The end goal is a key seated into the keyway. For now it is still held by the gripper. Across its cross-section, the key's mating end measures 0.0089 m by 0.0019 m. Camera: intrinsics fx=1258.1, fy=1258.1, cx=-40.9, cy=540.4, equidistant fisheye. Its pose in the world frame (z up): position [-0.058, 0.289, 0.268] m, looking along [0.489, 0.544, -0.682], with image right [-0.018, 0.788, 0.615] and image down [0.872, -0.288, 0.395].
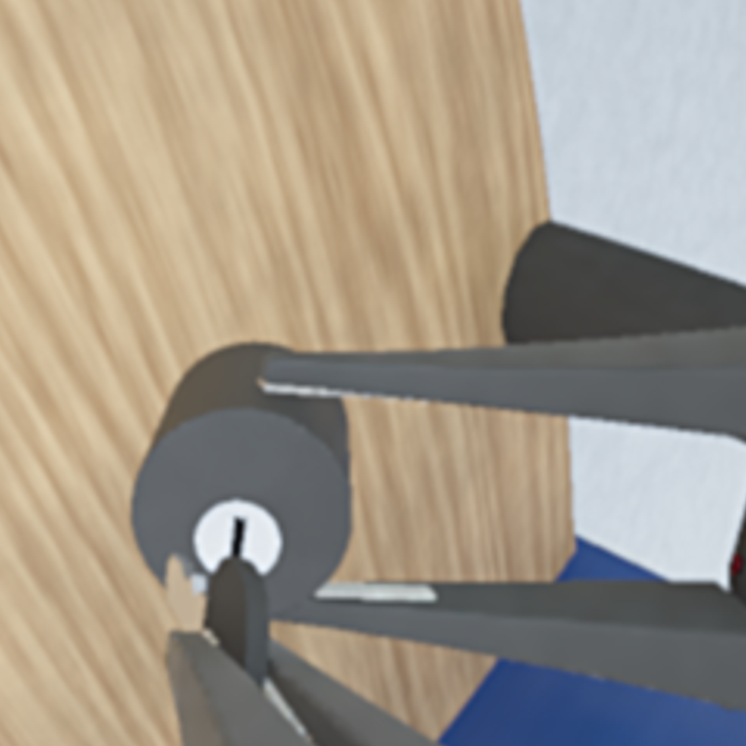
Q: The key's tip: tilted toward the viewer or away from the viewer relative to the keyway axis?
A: Away
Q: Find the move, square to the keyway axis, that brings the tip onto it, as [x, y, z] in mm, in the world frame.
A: [-0.9, 5.8, 7.9]
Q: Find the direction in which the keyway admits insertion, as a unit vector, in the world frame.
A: [0.09, 0.81, -0.59]
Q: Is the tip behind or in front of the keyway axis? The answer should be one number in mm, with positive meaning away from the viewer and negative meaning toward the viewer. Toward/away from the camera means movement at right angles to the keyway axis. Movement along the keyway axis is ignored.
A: 1.8
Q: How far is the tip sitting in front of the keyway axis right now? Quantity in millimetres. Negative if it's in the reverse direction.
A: -1.8
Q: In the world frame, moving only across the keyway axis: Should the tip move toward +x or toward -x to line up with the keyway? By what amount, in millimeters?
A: 0.9 mm -x
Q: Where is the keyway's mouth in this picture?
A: x=237, y=541
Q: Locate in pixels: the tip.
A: x=173, y=570
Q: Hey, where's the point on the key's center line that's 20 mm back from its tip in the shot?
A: x=195, y=604
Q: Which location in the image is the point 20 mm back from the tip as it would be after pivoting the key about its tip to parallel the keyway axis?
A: x=157, y=623
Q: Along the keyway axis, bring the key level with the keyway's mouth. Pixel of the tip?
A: x=182, y=538
